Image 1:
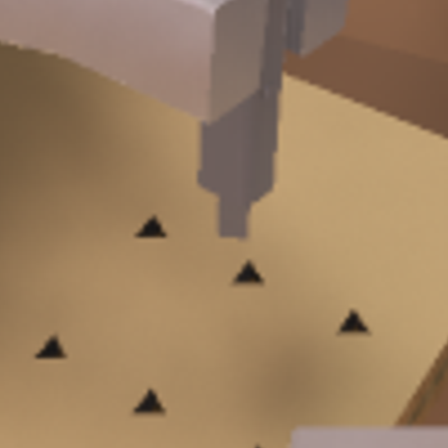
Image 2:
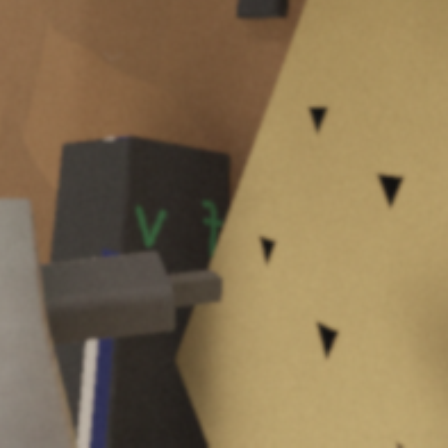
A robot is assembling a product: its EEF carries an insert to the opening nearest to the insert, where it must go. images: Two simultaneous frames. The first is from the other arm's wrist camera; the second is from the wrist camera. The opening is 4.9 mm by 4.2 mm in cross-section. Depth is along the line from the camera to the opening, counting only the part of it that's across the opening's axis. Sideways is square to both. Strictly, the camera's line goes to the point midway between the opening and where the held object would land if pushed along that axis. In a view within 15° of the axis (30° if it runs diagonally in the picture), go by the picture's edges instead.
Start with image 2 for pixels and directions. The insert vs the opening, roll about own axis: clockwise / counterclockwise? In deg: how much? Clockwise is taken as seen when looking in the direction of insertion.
Unclear from this view: somewhere between 9 degrees clockwise and 19 degrees counterclockwise. A closer look or another angle would help.
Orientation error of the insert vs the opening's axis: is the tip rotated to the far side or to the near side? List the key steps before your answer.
If it were straight, the insert would be seen about 61° from end-on
It's seen about 72° from end-on
Its rear end leans 72 - 61 = 11° to the far side, so its tip points to the near side
Answer: Near side
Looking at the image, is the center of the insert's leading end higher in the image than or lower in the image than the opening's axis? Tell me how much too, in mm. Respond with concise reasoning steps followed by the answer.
Tip at (219, 282), opening at (326, 337)
Gap along the axis ≈ 15.9 mm
Pushed straight in, it lands at (325, 300)
Its miss has a component of 37.8 px toward the top of the picture
Scale that way ≈ 8.48 px/mm
Offset = 37.8 / 8.48 = 4.5 mm
Answer: 4.5 mm higher
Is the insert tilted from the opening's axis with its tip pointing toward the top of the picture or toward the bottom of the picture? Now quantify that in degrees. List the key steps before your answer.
Tip at (219, 282)
20 mm back along its center line: (73, 300)
If it were straight, that would be at (78, 259)
The difference has a component of 40.9 px toward the bottom of the picture
At about 8.53 px/mm, that's 40.9 / 8.53 = 4.8 mm
Its rear end leans asin(4.8 / 20) = 14° that way, so its tip points toward the top of the picture
Answer: 14 degrees up
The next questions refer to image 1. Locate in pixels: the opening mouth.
(248, 275)
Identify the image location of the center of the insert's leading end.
(233, 232)
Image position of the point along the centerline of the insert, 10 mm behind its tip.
(236, 167)
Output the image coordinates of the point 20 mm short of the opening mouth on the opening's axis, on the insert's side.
(228, 184)
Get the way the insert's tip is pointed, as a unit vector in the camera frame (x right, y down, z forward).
[-0.12, 0.83, 0.54]
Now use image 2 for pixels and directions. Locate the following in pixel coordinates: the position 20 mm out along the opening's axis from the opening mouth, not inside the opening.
(189, 316)
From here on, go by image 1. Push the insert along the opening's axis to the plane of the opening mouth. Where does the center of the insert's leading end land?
(249, 302)
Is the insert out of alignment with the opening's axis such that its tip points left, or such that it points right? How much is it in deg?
12 degrees left
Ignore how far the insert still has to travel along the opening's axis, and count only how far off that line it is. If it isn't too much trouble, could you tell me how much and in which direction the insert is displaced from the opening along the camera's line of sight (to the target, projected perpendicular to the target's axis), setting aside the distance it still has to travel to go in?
4.4 mm toward the camera
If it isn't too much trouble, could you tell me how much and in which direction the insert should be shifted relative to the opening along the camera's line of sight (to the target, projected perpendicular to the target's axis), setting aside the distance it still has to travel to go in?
4.4 mm away from the camera
